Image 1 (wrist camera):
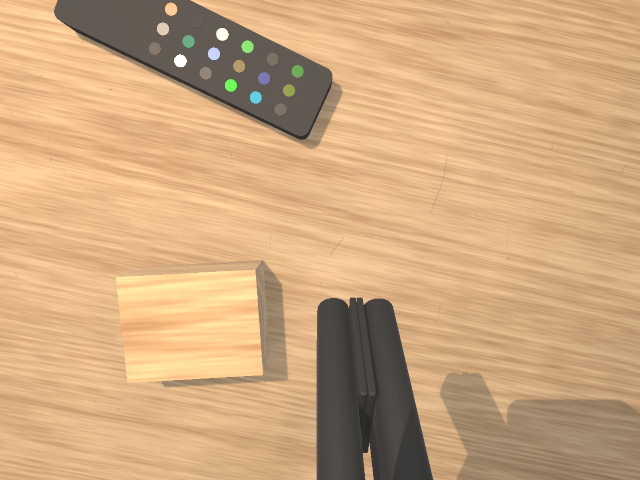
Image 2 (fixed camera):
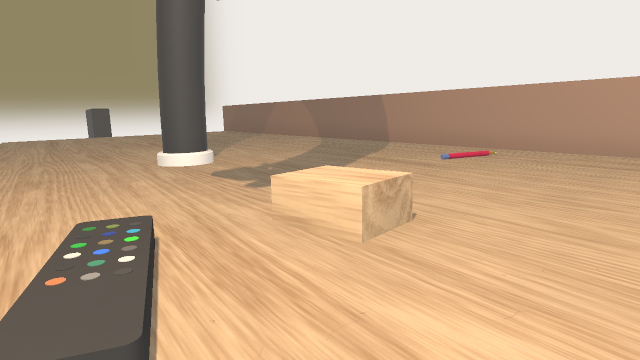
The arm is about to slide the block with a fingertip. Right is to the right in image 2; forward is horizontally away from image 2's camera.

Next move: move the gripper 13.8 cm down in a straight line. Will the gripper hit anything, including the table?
No.
